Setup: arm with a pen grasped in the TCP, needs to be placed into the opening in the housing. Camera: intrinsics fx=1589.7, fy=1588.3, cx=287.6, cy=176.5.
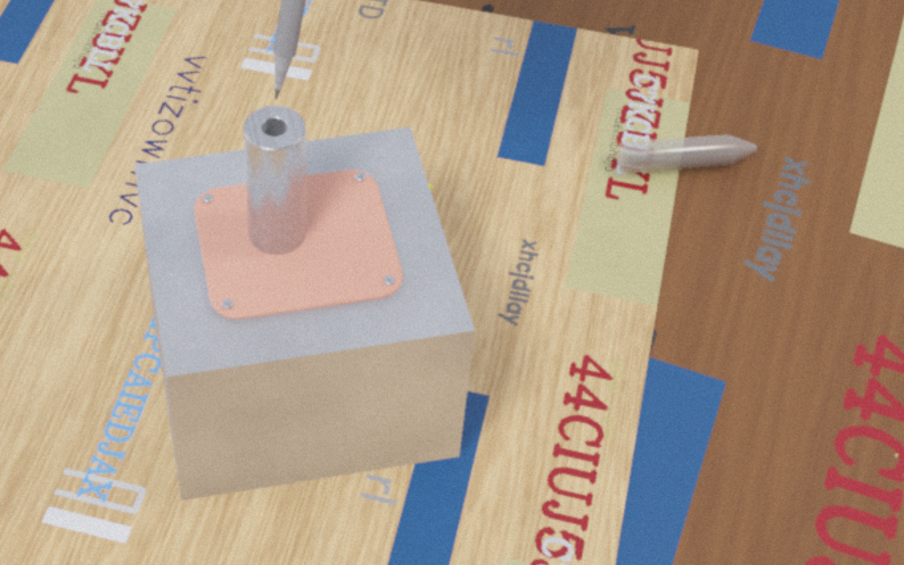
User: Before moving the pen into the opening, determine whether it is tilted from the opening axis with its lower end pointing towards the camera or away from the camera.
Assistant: towards
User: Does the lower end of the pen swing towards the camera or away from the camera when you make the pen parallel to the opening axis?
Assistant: away
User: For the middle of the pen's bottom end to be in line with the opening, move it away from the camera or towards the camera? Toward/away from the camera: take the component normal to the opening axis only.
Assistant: away
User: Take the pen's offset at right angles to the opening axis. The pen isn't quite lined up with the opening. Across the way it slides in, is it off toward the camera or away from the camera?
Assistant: toward
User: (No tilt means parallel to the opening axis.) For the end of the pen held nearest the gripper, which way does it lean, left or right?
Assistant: right
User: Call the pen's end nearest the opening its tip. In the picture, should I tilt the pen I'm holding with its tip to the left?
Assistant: No
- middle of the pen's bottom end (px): [276, 98]
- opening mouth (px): [274, 126]
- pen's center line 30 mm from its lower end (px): [290, 18]
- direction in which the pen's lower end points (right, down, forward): [-0.15, 0.80, 0.58]
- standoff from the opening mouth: 13.8 mm
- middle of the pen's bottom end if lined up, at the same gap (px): [273, 96]
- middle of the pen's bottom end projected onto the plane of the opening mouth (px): [276, 128]
